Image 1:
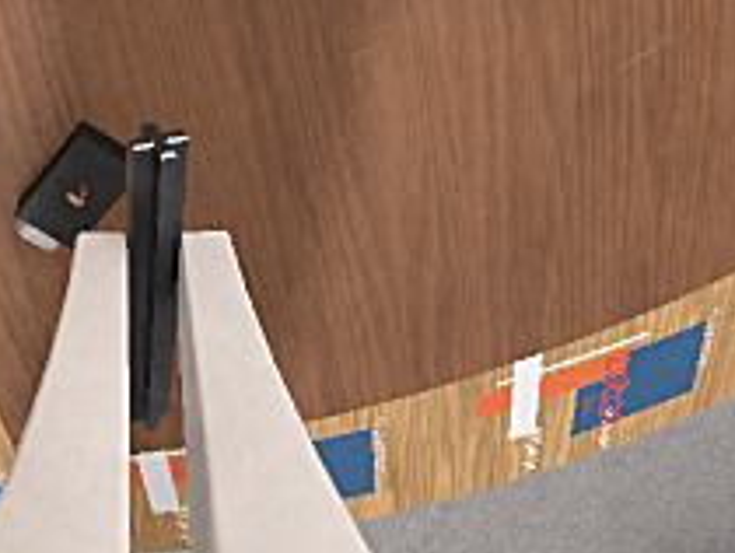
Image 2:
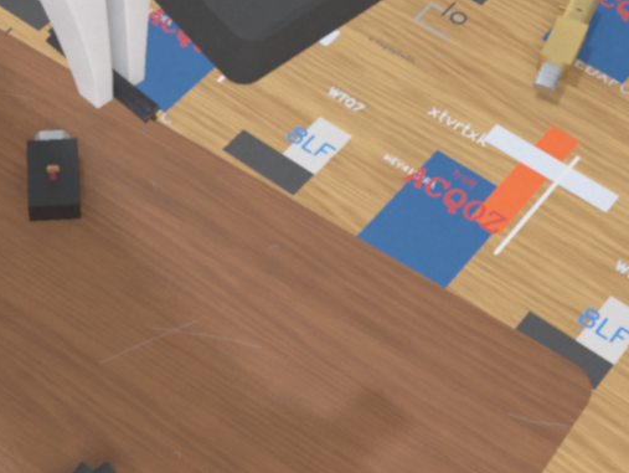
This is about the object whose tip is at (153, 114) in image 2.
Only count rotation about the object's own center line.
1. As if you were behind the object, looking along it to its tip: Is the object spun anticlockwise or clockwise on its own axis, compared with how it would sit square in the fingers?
Clockwise

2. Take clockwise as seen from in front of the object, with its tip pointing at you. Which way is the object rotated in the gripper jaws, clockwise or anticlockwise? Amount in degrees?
Anticlockwise, 19 deg

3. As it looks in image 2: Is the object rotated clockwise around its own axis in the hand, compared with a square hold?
No
